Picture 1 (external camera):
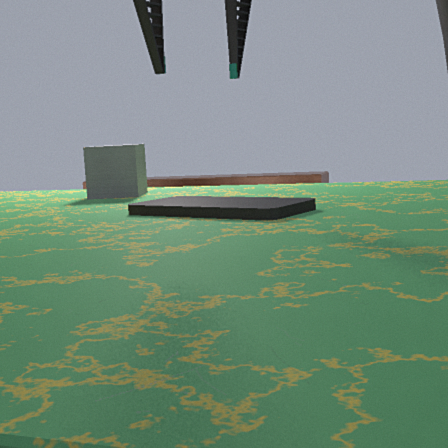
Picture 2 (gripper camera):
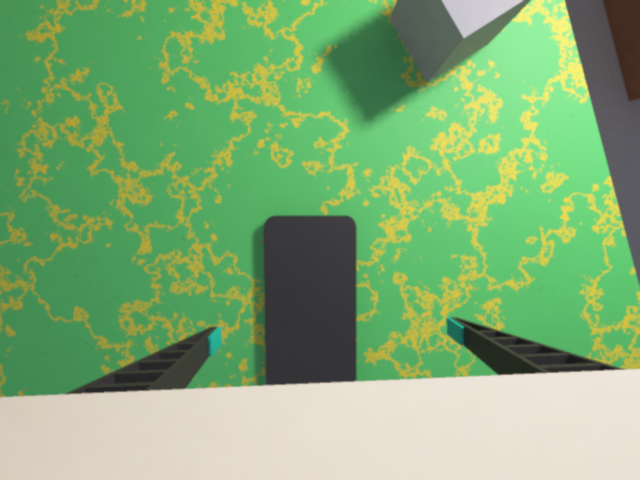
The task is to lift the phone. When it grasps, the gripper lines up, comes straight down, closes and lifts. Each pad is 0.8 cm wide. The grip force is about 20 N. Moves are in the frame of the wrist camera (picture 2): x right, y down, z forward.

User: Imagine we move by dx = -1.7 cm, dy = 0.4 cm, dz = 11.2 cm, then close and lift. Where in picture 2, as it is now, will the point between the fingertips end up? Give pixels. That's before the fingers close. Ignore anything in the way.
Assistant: (309, 296)

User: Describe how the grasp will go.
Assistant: The fingers miss it, and close on air.

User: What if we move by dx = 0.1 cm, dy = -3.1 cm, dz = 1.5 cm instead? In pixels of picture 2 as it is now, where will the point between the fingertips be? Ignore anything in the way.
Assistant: (335, 264)

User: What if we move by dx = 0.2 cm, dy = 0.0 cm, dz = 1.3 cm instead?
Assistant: (337, 323)

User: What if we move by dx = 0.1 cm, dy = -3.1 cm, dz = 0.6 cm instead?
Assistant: (337, 266)

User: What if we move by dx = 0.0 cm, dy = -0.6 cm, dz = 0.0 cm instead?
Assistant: (335, 318)

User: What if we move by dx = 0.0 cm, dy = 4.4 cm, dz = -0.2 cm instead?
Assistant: (335, 423)

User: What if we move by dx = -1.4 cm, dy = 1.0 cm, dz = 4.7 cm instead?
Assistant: (310, 323)

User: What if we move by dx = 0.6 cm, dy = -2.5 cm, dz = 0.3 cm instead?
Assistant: (348, 277)

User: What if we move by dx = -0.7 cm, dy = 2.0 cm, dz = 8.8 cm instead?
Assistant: (320, 322)
